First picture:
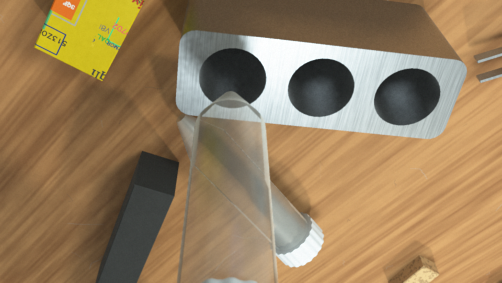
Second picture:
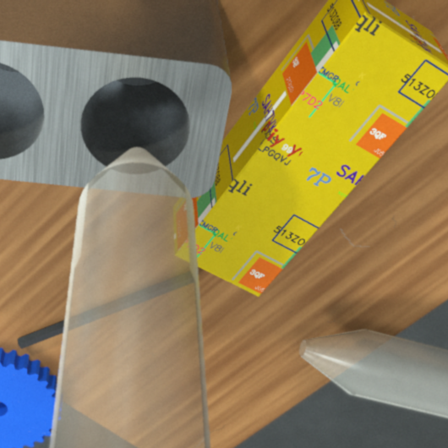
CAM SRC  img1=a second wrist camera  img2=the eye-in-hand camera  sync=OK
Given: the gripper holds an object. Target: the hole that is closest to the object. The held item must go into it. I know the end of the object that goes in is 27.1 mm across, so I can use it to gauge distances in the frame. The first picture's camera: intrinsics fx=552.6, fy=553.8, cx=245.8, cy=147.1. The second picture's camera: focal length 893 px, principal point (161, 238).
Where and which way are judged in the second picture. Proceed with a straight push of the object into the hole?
Yes. It's lined up and straight, so slide it straight in.
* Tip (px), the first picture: (230, 98)
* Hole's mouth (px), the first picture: (232, 79)
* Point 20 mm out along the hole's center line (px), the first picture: (232, 102)
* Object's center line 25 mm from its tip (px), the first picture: (230, 131)
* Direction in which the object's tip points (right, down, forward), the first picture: [-0.01, -0.58, 0.82]
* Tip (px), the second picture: (137, 158)
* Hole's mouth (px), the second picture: (135, 127)
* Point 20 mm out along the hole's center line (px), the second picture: (134, 165)
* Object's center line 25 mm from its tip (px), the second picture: (135, 213)
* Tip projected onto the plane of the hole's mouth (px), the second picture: (137, 127)
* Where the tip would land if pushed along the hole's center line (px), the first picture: (231, 79)
